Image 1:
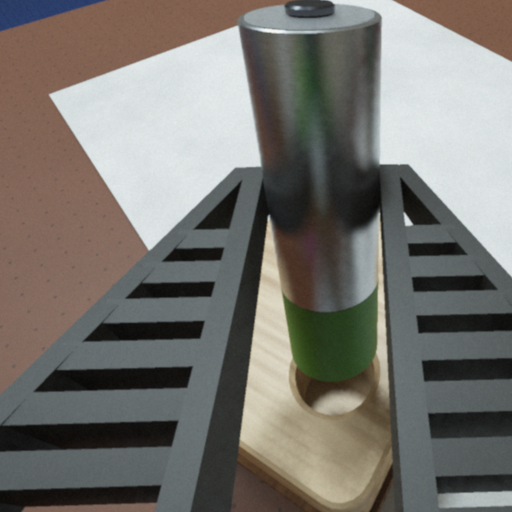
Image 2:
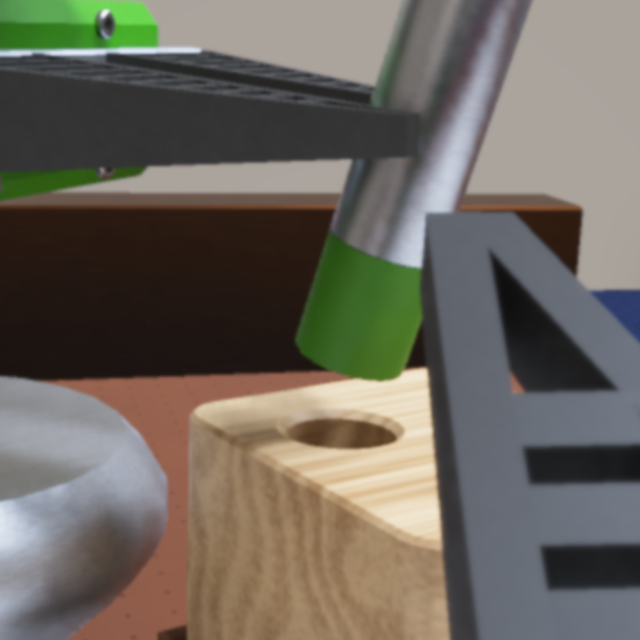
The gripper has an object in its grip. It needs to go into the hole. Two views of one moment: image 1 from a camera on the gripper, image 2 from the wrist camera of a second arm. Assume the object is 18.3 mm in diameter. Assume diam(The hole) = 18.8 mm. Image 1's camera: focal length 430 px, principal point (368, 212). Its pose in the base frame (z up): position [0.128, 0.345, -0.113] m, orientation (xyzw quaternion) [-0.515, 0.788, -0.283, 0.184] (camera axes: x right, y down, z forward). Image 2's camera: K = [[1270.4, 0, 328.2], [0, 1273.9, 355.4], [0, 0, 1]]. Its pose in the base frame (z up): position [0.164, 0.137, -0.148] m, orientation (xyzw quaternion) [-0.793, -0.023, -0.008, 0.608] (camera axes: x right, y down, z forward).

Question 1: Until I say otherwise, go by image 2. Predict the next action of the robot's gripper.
Tilt the object's tail end 15° to the left and 6° further from the camera, pivoting on its tip. Move the object 1 mm to the left and 1 mm further from the camera. Then slide it straight in.
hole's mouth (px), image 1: (334, 370)
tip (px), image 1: (334, 344)
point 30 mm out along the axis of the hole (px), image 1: (324, 312)
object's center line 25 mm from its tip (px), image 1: (328, 254)
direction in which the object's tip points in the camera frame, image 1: [0.00, 0.82, 0.57]
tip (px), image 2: (348, 357)
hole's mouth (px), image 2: (341, 428)
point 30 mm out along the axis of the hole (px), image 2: (349, 249)
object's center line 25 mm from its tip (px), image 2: (396, 214)
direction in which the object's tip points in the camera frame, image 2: [-0.29, 0.89, 0.36]
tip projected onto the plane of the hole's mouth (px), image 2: (345, 430)
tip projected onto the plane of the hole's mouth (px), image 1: (337, 365)
